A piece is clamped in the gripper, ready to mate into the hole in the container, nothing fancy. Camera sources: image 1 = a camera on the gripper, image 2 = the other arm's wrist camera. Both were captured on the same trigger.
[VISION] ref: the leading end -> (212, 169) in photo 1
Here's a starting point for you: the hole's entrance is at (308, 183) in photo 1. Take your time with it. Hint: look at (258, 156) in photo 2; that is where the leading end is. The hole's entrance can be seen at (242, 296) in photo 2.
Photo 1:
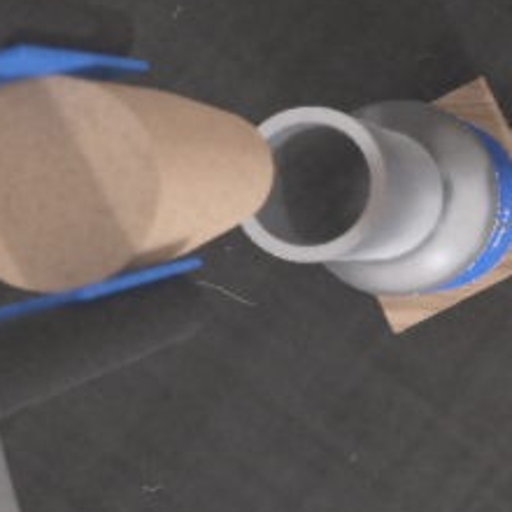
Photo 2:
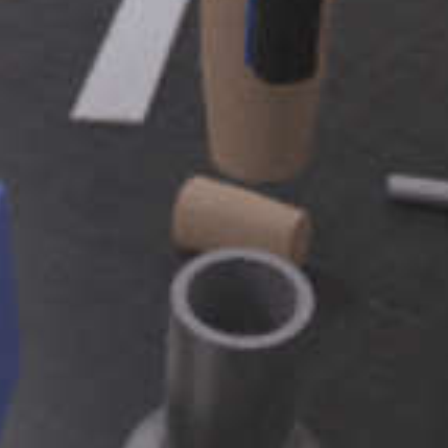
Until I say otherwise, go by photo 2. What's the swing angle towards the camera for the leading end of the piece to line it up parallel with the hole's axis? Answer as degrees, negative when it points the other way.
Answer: -6
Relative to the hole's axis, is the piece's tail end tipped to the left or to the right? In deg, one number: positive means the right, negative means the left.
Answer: -2
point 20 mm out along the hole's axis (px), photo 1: (256, 176)
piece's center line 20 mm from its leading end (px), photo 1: (135, 176)
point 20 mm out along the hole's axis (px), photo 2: (251, 213)
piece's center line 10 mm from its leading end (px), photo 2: (261, 105)
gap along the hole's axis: 33 mm
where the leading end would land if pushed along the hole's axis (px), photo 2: (243, 296)
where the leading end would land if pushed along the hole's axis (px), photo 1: (307, 184)
